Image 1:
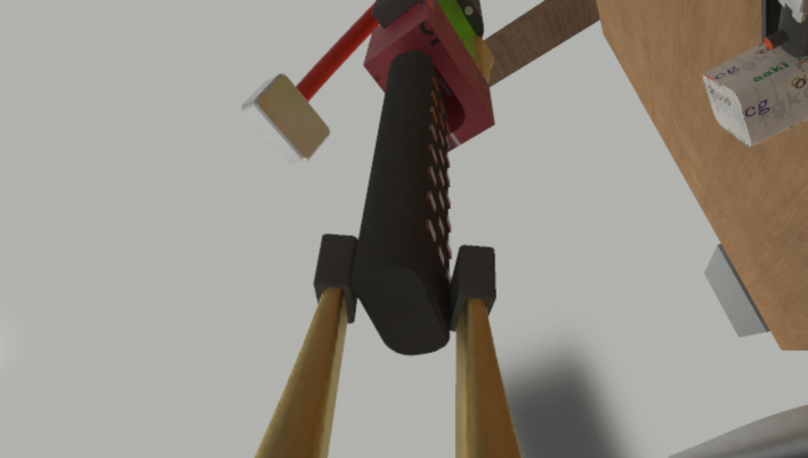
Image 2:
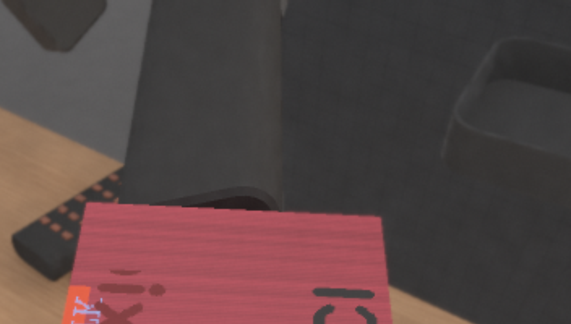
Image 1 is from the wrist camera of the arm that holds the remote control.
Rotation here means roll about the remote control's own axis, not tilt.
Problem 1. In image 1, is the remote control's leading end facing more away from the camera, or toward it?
away
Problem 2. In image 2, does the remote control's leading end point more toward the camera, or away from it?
toward
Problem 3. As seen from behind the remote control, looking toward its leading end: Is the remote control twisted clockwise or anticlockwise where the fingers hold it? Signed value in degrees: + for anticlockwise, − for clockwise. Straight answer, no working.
21.5
